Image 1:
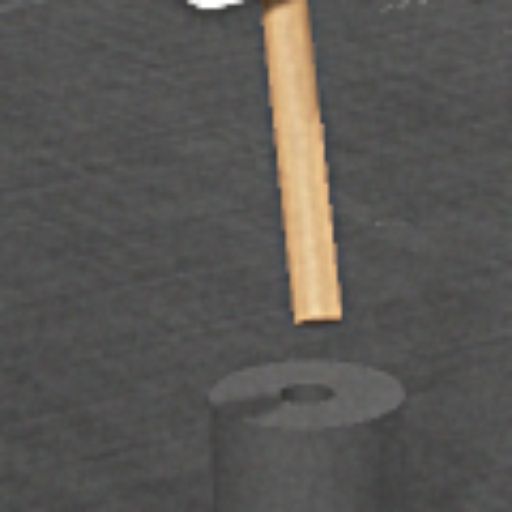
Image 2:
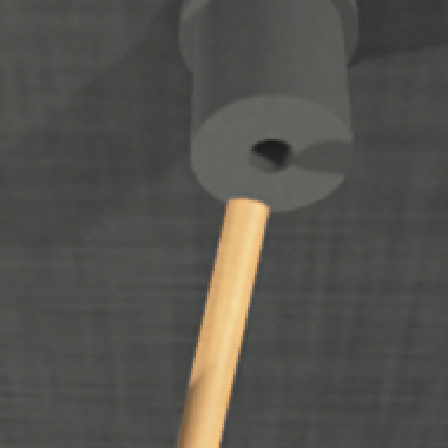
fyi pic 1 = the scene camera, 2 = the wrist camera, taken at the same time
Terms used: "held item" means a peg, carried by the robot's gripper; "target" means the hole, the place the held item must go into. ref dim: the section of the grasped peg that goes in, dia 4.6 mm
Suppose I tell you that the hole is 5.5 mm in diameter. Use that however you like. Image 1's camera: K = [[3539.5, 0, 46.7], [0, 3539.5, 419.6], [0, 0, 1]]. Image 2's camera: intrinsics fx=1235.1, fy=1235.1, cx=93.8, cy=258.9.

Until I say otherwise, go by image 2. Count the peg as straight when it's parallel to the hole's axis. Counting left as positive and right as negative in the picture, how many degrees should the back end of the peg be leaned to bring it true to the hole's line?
-12°
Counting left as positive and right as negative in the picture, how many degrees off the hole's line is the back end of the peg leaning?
12°
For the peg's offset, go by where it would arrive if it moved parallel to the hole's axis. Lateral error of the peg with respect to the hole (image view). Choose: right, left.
Left
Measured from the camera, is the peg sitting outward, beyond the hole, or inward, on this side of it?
Outward
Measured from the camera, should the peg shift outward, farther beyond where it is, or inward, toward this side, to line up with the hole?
Inward
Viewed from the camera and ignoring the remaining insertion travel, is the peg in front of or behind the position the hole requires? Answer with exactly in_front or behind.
behind
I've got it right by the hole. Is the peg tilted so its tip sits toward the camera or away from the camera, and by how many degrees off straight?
Tip toward the camera, 27°
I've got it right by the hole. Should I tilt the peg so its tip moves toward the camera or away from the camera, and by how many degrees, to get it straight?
Tip away from the camera, 27°
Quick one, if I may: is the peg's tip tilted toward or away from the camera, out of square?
Toward
